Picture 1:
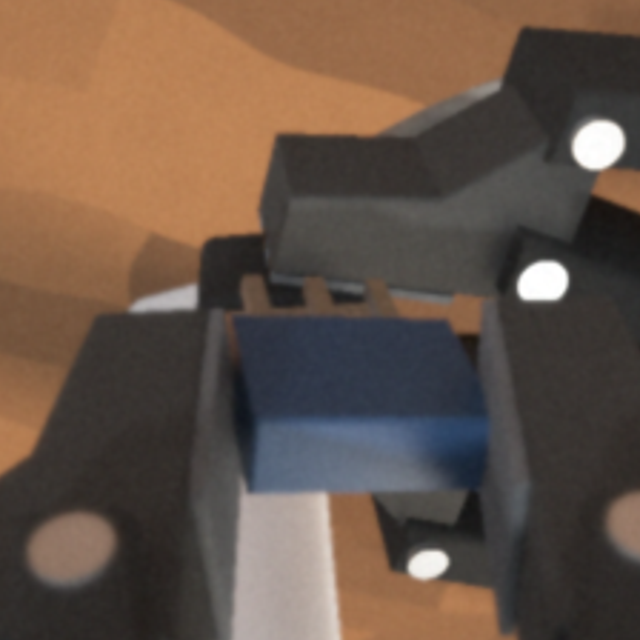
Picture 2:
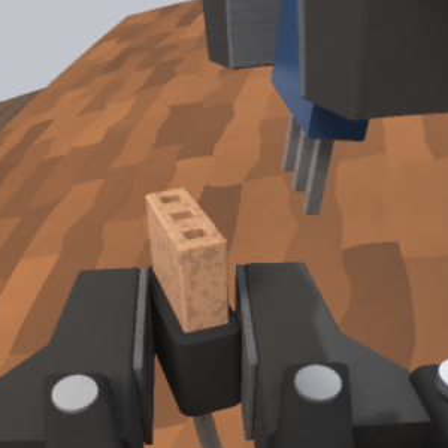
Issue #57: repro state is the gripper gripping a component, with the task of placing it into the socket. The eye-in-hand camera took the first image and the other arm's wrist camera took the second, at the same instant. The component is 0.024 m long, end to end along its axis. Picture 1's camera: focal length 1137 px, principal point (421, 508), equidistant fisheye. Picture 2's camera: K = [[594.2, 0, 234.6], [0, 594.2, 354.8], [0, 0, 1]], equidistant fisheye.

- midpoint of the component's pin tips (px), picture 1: (312, 284)
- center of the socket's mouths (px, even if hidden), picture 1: (295, 402)
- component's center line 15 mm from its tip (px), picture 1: (348, 385)
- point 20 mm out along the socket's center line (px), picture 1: (303, 565)
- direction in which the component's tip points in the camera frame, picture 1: [-0.25, -0.63, 0.73]
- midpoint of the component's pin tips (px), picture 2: (299, 188)
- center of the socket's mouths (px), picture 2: (182, 213)
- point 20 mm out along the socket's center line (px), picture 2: (172, 42)
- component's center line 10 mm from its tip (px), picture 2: (312, 111)
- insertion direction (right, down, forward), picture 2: [0.01, 0.77, 0.63]
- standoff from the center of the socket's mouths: 1.8 mm
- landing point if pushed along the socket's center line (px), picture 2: (298, 202)
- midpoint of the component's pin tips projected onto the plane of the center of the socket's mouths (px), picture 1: (311, 272)

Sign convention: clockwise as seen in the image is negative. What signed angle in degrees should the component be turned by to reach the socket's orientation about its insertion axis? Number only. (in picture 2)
10

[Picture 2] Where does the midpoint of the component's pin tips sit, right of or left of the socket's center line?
right

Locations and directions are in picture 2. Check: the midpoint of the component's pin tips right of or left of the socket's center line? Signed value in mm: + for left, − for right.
-13.7

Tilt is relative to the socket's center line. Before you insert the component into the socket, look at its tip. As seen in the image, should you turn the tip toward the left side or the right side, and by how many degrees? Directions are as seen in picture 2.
The right side, 6 degrees

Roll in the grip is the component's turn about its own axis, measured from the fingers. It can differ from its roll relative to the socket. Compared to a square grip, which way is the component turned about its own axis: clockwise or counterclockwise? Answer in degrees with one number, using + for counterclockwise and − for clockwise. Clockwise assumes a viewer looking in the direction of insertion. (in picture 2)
-10

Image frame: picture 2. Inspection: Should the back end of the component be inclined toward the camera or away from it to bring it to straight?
The back end should be inclined 6° away from the camera.

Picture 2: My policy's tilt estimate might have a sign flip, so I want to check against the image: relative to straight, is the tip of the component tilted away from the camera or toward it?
The tip is tilted away from the camera.

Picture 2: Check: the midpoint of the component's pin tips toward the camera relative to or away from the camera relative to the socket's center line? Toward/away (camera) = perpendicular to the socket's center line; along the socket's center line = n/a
away

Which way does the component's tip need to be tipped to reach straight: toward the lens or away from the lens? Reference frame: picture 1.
Toward the lens, by 4°.

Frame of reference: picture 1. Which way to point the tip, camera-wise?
Toward the camera.
